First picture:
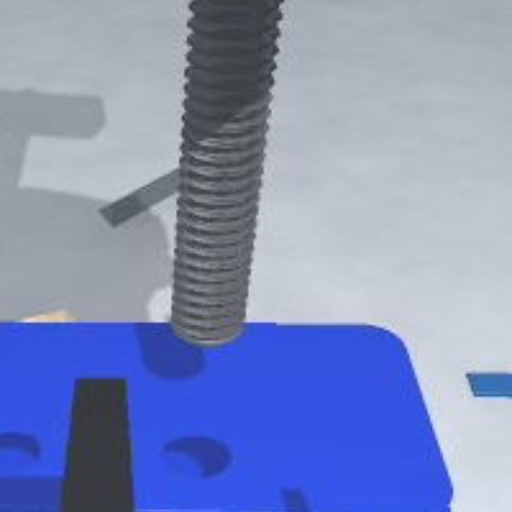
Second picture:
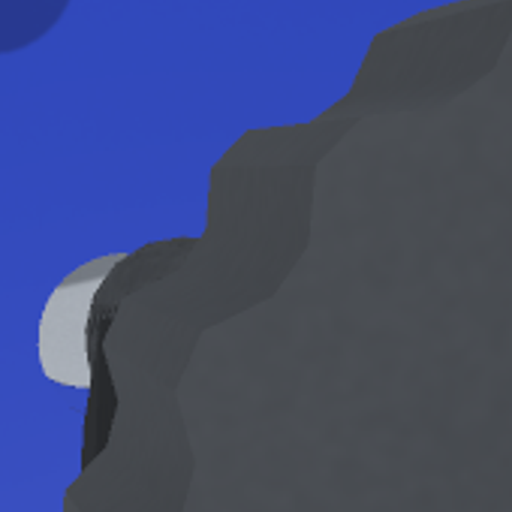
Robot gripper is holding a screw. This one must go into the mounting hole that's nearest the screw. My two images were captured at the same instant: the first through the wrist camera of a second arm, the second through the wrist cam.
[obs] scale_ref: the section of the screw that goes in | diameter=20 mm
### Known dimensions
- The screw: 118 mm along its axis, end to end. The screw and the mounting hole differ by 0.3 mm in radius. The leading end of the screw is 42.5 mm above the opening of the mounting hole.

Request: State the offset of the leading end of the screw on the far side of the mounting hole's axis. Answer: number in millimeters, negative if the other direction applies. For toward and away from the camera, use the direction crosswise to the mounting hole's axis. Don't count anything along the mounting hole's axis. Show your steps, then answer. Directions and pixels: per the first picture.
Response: Tip at (206, 326), mounting hole at (196, 454)
Gap along the axis ≈ 42.5 mm
Pushed straight in, it lands at (198, 445)
Its miss has a component of 8.5 px farther from the camera
Scale that way ≈ 2.22 px/mm
Offset = 8.5 / 2.22 = 3.8 mm
=> 3.8
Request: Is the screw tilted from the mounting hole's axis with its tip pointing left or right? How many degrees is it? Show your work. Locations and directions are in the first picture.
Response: Tip at (206, 326)
50 mm back along its center line: (223, 144)
If it were straight, that would be at (219, 143)
The difference has a component of 3.9 px right
At about 4.41 px/mm, that's 3.9 / 4.41 = 0.9 mm
Its back end leans asin(0.9 / 50) = 1° that way, so its tip points left
=> 1° left
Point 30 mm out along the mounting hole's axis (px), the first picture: (201, 372)
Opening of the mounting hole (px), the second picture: (123, 339)
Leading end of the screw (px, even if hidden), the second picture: (183, 337)
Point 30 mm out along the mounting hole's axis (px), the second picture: (162, 364)
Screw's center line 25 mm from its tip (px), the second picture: (238, 363)
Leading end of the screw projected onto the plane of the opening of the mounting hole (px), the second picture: (124, 307)
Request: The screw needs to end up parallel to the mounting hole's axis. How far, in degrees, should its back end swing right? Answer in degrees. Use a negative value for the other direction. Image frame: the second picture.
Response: -1
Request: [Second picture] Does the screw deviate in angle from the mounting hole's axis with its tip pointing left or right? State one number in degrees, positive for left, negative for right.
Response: 1
